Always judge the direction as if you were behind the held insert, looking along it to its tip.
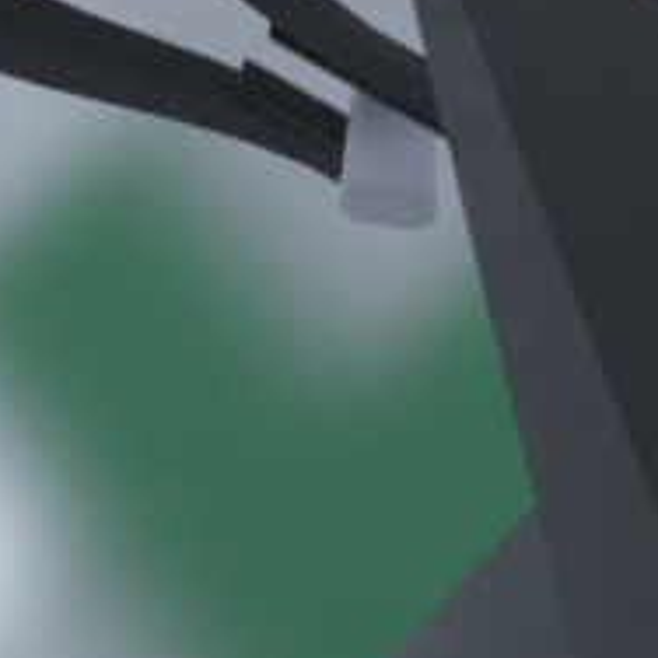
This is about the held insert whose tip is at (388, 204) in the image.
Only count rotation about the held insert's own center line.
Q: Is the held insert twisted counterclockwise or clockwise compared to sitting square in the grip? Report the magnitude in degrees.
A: 24° clockwise
